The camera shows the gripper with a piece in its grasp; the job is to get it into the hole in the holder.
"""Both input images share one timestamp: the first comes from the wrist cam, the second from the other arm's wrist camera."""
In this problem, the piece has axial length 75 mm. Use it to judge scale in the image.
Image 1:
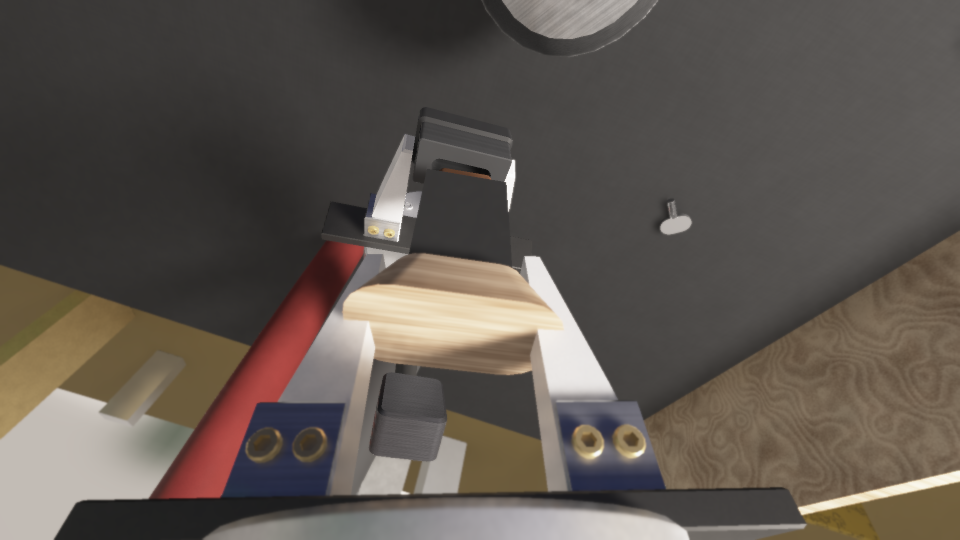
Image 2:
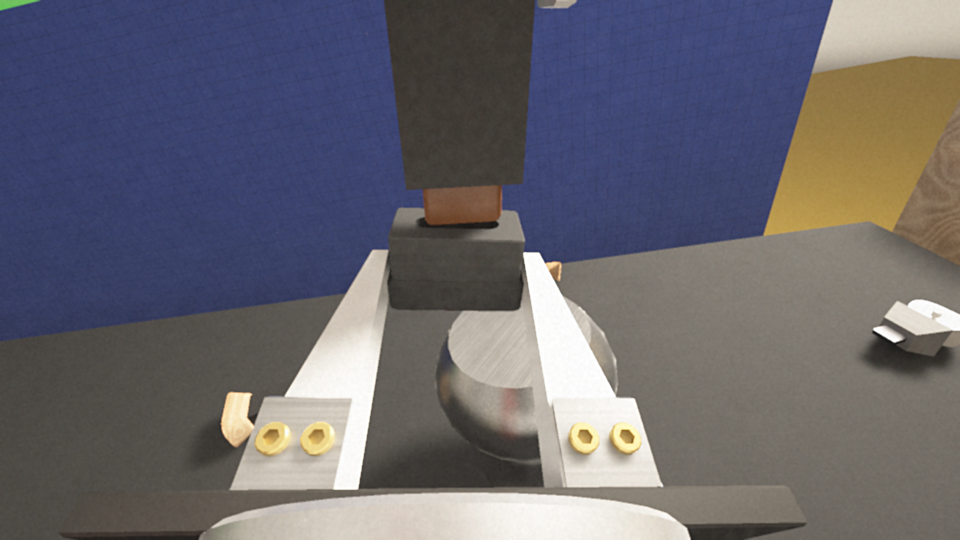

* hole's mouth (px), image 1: (461, 171)
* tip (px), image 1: (465, 176)
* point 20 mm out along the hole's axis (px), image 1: (461, 202)
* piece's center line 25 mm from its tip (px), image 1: (462, 215)
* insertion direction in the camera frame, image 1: [-0.02, -0.75, 0.67]
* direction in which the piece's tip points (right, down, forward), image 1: [0.02, -0.73, 0.69]
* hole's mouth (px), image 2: (457, 223)
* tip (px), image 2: (463, 219)
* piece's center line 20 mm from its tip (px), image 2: (461, 145)
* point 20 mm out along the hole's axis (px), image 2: (458, 150)
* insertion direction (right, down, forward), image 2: [-0.04, 0.82, 0.57]
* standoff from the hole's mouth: 1 mm
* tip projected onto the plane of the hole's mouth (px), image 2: (463, 224)
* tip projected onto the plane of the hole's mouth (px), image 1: (465, 173)

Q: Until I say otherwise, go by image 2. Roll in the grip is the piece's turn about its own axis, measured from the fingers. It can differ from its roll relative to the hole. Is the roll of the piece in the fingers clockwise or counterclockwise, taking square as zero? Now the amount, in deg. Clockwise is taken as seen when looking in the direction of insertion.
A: 7 deg clockwise

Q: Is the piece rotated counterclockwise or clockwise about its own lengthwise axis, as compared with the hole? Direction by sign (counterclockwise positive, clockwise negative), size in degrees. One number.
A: 5

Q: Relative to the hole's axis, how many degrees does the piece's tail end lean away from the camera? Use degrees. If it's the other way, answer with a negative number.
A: 1

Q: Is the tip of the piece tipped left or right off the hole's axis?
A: right

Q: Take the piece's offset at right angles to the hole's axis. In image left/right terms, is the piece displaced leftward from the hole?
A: No

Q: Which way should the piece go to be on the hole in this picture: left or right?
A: left

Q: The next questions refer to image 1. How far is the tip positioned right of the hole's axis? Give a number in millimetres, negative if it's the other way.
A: 1

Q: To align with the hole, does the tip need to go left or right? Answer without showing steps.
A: left
